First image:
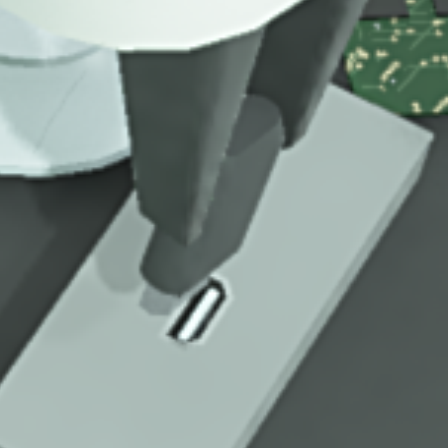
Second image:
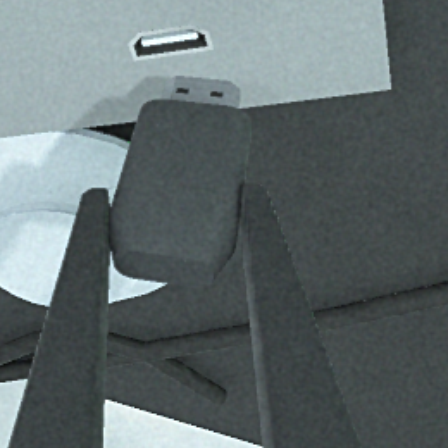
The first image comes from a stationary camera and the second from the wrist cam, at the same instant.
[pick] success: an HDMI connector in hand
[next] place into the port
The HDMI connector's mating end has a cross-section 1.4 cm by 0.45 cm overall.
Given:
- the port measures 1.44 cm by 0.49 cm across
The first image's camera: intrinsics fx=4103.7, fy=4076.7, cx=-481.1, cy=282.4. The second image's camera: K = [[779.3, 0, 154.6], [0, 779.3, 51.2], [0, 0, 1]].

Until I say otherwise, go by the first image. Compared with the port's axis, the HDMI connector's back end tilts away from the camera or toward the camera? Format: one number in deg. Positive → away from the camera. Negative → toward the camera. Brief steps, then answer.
Leading end at x=176, y=292
30 mm back along its center line: x=223, y=170
If it were straight, that would be at x=209, y=179
The difference has a component of 12.8 px away from the camera
At about 5.17 px/mm, that's 12.8 / 5.17 = 2.5 mm
Its back end leans asin(2.5 / 30) = 5° that way, so its leading end points toward the camera
Answer: 5
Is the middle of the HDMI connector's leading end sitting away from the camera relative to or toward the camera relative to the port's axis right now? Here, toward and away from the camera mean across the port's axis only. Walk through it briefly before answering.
The first image: leading end at x=176, y=292, port at x=199, y=311
The second image: leading end at x=202, y=86, port at x=169, y=42
Let g be the gap along the axis, d the offset away from the first image's camera, and s the offset to the right in the first image
s ≈ -4.3 mm
In the first image it looks 1.9 mm out along the axis: 0.59 g + 0.81 d = 1.9
In the second image it looks 7.2 mm across the axis (right is positive): -0.83 d - 0.55 s = 7.2
Solving: g = 11.2 mm, d = -5.8 mm
Answer: Toward
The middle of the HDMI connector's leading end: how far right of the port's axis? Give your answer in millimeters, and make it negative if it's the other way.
-4.3
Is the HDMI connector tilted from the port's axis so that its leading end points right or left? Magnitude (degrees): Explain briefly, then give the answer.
Leading end at x=176, y=292
30 mm back along its center line: x=223, y=170
If it were straight, that would be at x=209, y=179
The difference has a component of 11.7 px right
At about 6.68 px/mm, that's 11.7 / 6.68 = 1.8 mm
Its back end leans asin(1.8 / 30) = 3° that way, so its leading end points left
Answer: Left, 3°
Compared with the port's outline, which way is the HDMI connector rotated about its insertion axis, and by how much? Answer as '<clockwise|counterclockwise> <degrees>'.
clockwise 13
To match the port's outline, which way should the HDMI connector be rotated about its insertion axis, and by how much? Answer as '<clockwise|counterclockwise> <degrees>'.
counterclockwise 13
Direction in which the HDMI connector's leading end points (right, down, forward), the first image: [-0.11, 0.62, 0.78]
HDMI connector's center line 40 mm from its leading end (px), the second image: x=163, y=265
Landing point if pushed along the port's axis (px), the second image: x=205, y=48
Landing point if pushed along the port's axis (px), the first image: x=165, y=331
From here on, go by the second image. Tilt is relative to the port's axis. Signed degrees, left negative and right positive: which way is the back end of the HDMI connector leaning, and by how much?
-6°
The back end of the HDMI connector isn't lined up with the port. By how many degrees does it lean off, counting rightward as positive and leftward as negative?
-6°
